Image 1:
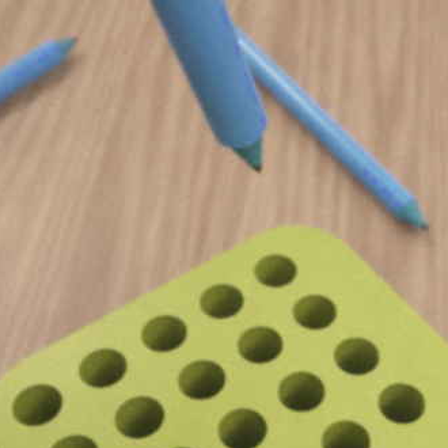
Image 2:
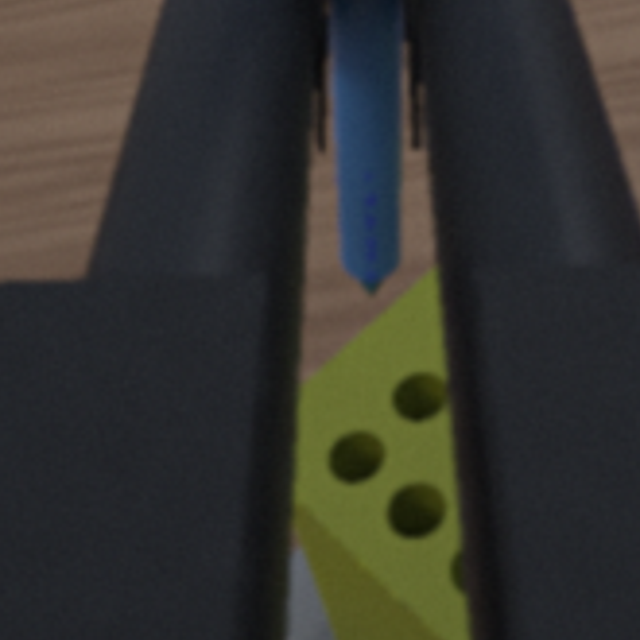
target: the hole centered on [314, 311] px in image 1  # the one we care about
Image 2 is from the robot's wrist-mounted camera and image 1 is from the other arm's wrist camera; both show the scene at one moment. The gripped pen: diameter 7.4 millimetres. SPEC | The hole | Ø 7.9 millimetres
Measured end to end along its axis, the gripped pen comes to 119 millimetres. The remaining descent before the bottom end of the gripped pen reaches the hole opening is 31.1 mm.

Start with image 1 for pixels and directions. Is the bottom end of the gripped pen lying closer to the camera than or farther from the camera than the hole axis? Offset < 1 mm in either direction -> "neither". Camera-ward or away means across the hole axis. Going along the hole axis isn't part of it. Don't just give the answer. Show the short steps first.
Image 1: bottom at [259, 170], hole at [314, 311]
Image 2: bottom at [371, 294], hole at [419, 396]
Let g be the gap along the axis, d the offset away from image 1's camera, and s the offset to the right in image 1
s ≈ -8.2 mm
In image 1 it looks 19.8 mm out along the axis: 0.61 g + 0.79 d + 0.04 s = 19.8
In image 2 it looks -2.3 mm across the axis (right is positive): -1.0 d + 0.09 s = -2.3
Solving: g = 31.0 mm, d = 1.6 mm
Final answer: Farther

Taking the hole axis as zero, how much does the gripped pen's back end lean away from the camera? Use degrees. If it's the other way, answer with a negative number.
-9
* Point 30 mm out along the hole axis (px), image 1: [317, 183]
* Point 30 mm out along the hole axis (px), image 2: [377, 246]
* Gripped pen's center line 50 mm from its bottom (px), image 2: [366, 43]
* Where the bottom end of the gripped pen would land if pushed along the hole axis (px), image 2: [417, 451]
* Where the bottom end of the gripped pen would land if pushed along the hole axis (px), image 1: [268, 305]

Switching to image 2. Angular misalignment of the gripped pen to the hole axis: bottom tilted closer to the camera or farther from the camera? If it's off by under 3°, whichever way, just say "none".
Farther

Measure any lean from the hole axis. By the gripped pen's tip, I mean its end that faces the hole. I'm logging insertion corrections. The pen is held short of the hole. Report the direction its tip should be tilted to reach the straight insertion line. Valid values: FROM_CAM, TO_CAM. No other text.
TO_CAM

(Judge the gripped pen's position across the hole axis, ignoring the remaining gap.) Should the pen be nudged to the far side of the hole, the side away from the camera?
Yes

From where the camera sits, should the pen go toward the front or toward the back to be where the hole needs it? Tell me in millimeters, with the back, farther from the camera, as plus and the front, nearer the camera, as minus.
+8.0 mm
